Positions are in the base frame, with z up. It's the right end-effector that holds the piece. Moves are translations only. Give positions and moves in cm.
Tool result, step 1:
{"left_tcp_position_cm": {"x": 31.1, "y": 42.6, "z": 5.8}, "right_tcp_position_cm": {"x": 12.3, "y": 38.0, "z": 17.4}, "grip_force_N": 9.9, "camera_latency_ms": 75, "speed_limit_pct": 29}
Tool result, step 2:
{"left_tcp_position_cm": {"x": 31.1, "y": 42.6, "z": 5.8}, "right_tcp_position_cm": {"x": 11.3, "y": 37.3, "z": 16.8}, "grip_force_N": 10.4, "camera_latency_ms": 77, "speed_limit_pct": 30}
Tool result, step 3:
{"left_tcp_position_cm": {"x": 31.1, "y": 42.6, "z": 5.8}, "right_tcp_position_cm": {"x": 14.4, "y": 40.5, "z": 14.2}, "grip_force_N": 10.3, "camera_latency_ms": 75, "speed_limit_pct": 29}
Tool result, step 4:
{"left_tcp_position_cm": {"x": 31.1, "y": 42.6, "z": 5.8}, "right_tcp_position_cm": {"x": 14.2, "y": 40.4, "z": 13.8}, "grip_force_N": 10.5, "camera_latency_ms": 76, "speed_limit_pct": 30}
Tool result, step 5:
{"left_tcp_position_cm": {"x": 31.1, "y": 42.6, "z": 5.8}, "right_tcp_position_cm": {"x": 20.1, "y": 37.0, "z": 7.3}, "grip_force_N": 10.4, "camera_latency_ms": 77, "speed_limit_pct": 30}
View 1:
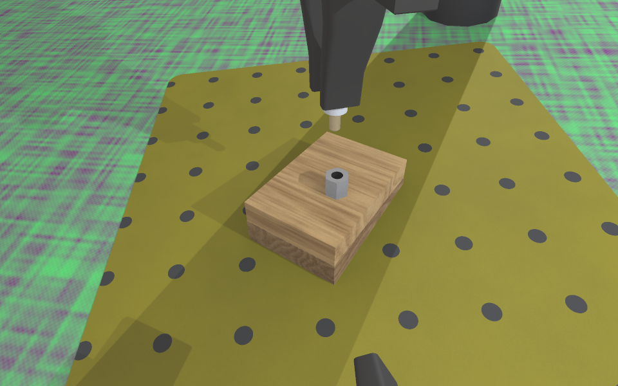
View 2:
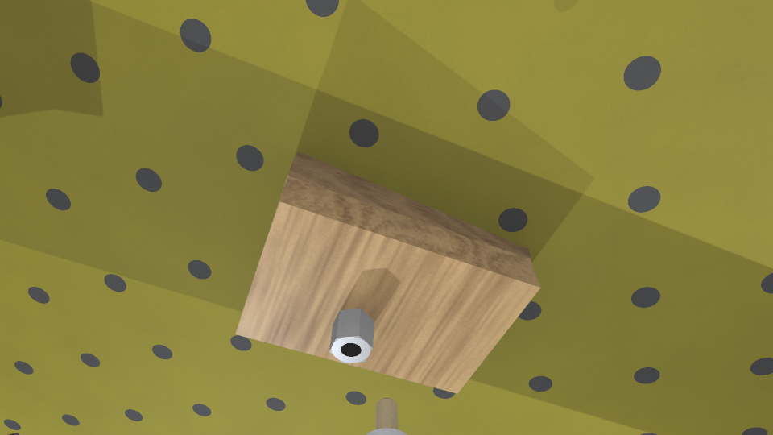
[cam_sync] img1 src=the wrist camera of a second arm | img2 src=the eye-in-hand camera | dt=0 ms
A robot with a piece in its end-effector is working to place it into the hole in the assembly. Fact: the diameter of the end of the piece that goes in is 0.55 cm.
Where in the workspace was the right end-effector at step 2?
{"x": 11.3, "y": 37.3, "z": 16.8}
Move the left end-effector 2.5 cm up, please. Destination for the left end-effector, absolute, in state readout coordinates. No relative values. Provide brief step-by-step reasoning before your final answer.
Now at {"x": 31.1, "y": 42.6, "z": 5.8}
Move by {"x": 0.0, "y": 0.0, "z": 2.5}
x: 31.1 + 0.0 = 31.1
y: 42.6 + 0.0 = 42.6
z: 5.8 + 2.5 = 8.3
=> {"x": 31.1, "y": 42.6, "z": 8.3}
